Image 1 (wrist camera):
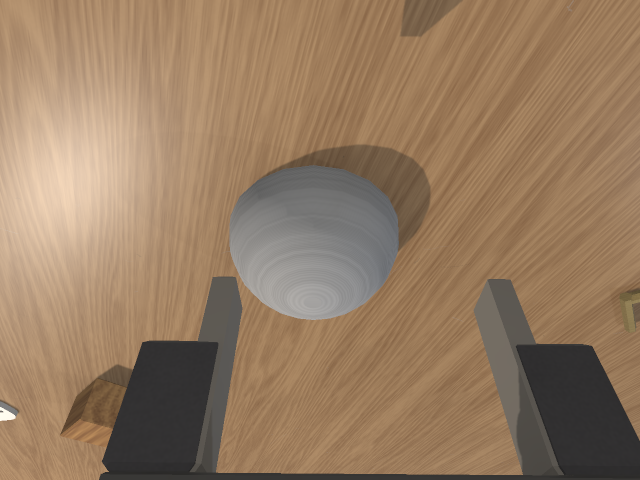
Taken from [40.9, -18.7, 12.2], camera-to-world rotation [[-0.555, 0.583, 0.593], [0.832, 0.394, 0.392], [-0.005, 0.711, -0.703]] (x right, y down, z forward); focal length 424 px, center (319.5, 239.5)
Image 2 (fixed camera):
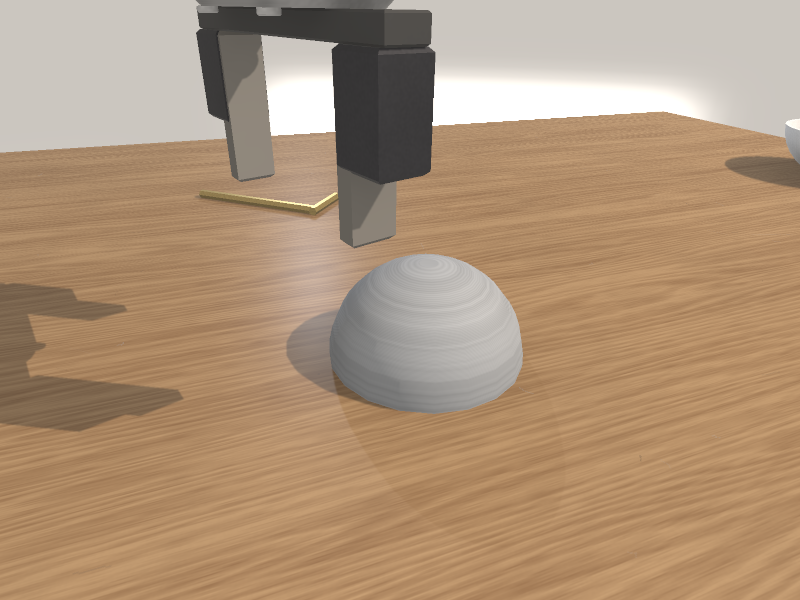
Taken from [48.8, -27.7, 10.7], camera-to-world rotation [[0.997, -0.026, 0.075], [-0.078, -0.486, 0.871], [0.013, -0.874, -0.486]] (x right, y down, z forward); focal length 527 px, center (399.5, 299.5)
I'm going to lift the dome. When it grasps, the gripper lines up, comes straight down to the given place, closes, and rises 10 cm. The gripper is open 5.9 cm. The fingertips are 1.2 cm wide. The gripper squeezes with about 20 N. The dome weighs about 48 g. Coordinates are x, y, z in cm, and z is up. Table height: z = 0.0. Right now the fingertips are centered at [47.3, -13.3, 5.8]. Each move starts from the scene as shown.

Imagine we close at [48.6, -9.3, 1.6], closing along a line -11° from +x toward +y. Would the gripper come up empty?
Yes.

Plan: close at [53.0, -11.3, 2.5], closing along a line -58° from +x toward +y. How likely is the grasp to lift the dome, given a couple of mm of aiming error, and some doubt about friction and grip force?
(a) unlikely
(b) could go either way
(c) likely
a

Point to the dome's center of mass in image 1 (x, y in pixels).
[313, 257]

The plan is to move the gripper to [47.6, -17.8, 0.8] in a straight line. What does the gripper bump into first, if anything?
Nothing
